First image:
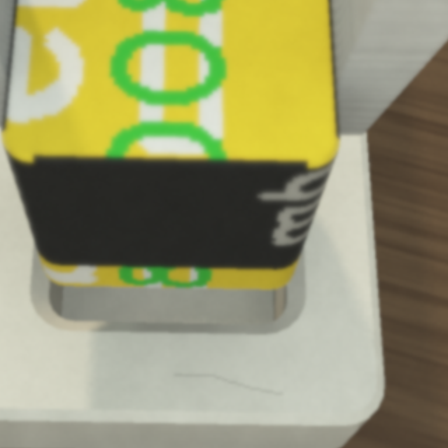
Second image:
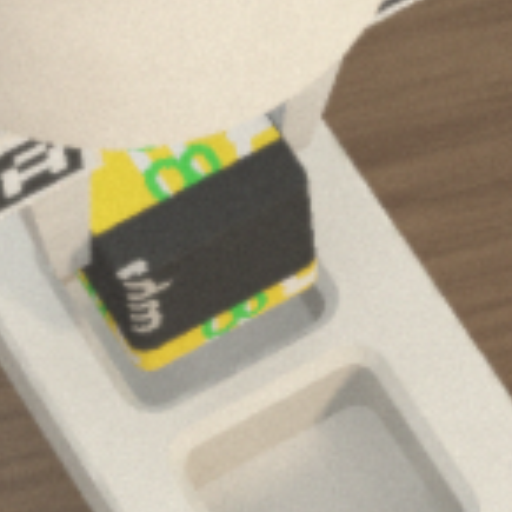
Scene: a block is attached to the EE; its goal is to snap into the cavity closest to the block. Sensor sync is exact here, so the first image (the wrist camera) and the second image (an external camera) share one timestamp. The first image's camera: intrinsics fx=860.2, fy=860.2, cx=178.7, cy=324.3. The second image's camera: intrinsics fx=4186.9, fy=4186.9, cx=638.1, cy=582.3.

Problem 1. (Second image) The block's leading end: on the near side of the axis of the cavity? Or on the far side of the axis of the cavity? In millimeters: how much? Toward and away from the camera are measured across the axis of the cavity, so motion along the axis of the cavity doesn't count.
0 mm
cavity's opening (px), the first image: (169, 207)
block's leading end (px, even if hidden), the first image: (170, 177)
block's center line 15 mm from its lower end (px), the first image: (171, 102)
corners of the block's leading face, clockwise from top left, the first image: (60, 76), (283, 81), (290, 287), (45, 283)
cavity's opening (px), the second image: (185, 274)
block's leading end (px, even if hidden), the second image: (181, 248)
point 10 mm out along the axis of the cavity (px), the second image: (180, 239)
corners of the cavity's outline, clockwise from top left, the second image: (39, 242), (225, 144), (333, 306), (145, 407)
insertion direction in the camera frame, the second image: [-0.02, 0.39, 0.92]
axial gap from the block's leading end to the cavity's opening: 7 mm
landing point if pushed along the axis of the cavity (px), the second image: (185, 274)
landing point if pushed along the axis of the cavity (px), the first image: (169, 207)
